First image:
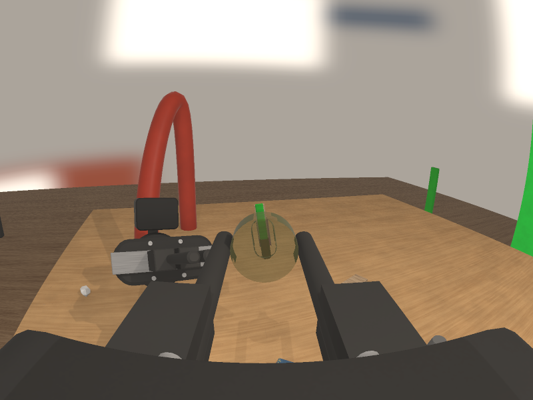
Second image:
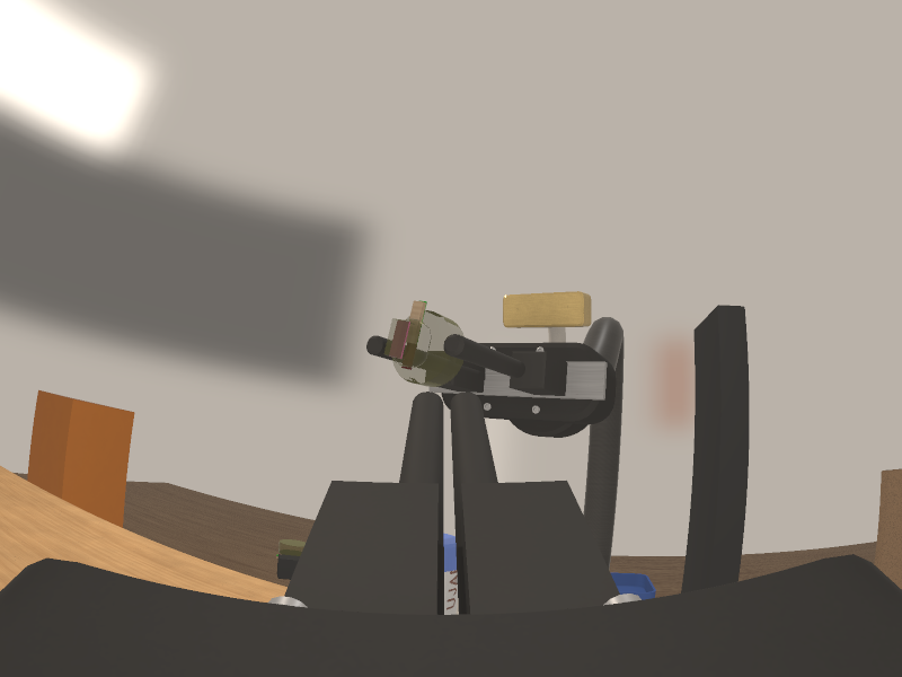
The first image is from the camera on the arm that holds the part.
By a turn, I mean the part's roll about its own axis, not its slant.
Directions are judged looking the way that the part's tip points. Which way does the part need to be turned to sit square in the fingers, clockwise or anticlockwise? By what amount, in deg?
clockwise, 8°

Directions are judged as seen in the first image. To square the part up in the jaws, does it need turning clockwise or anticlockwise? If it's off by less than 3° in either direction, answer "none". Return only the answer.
clockwise

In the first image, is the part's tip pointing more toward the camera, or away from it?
away

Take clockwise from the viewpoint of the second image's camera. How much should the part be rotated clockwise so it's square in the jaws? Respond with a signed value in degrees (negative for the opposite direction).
-8

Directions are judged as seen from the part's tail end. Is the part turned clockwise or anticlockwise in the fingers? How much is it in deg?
anticlockwise, 8°
